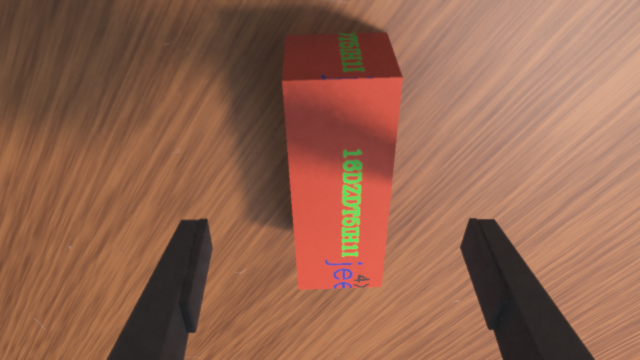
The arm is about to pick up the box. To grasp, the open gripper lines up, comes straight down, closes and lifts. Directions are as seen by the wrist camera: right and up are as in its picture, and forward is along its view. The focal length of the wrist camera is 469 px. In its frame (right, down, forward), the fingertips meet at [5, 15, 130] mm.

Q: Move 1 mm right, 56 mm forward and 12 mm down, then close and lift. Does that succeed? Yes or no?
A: Yes

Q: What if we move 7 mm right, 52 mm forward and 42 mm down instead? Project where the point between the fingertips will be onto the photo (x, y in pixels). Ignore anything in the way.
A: [350, 327]

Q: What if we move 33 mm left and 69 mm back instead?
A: [103, 292]

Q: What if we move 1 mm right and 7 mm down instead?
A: [340, 258]

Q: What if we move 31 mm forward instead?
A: [334, 222]

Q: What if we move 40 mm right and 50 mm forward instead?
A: [438, 217]

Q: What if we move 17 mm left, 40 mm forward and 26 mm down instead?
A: [287, 292]

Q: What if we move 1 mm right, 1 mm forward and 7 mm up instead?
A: [342, 207]
